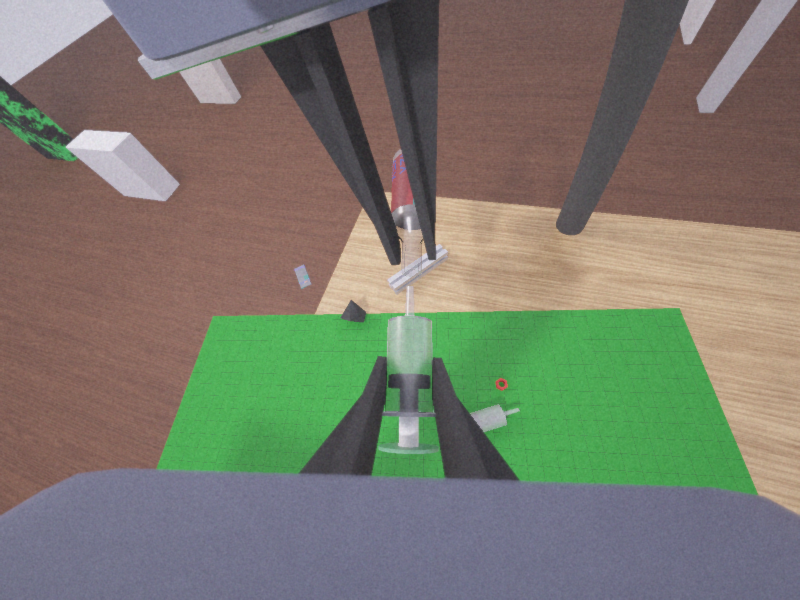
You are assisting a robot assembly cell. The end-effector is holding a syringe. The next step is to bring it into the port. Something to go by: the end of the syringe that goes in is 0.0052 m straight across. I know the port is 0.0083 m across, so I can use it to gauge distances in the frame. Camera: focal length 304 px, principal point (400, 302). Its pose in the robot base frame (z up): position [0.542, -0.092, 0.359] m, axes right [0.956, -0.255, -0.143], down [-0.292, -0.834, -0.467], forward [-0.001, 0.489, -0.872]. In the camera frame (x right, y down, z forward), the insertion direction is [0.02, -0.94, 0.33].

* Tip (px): (410, 287)
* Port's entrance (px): (411, 272)
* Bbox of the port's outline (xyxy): [404, 269, 419, 275]
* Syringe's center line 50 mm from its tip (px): (409, 379)
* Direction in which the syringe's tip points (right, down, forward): [0.02, -0.95, 0.32]
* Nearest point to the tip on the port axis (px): (411, 286)
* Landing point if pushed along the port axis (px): (410, 273)
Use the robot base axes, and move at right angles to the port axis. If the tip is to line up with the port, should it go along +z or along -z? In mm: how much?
+z, 0.7 mm
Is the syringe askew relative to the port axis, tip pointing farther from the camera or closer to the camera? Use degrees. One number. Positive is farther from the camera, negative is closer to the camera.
0
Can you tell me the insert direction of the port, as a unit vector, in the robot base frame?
[0.30, 0.94, 0.15]
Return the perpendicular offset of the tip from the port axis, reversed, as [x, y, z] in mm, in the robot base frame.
[0.8, -0.4, 0.7]
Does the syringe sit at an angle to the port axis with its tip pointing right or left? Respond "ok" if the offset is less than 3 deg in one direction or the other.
ok
